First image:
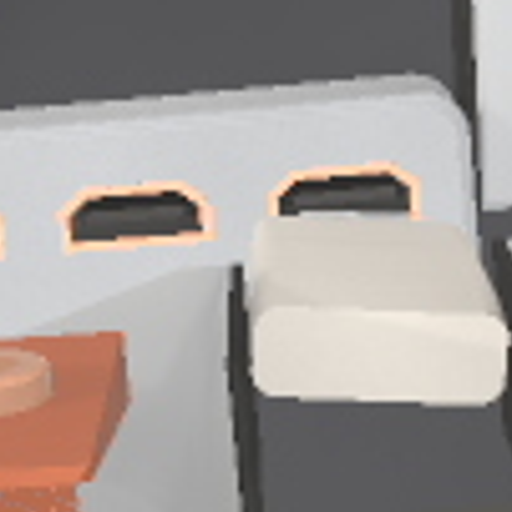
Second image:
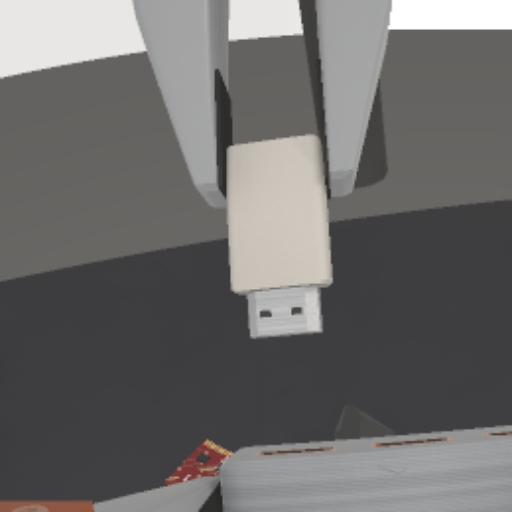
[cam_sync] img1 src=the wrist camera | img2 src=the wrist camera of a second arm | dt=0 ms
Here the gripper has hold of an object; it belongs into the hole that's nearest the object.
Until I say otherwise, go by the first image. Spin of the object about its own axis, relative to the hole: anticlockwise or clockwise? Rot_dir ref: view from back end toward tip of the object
Clockwise

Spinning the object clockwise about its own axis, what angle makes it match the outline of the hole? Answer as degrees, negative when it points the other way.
-8

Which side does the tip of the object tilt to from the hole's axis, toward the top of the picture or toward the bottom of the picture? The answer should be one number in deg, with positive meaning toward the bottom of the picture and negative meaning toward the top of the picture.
0

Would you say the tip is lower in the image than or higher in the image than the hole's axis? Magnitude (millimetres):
Higher, 2 mm
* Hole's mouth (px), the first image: (344, 197)
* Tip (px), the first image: (354, 234)
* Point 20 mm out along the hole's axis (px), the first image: (353, 242)
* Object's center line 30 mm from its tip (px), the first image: (373, 323)
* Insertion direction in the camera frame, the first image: [0.01, -0.07, 1.00]
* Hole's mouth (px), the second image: (295, 451)
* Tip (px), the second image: (285, 335)
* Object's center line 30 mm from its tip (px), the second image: (276, 185)
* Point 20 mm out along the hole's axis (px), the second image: (287, 350)
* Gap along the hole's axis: 23 mm
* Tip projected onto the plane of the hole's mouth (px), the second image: (294, 452)
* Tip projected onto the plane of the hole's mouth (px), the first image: (344, 184)
